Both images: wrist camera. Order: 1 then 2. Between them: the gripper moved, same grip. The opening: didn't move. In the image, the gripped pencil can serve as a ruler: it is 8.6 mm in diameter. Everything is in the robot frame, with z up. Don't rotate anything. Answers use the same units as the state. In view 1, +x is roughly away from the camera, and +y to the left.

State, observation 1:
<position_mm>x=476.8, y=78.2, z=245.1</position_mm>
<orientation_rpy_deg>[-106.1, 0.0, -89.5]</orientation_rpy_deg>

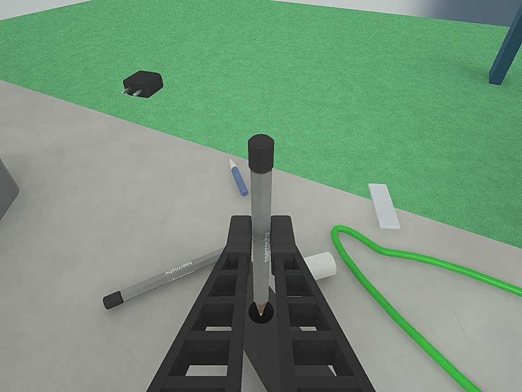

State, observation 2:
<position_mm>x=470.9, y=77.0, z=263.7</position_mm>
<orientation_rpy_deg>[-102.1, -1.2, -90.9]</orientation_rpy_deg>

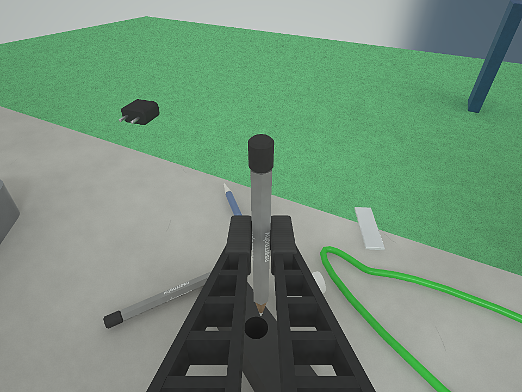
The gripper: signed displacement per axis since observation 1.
x=-5.9, y=-1.2, z=18.6

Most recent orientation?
[-102.1, -1.2, -90.9]
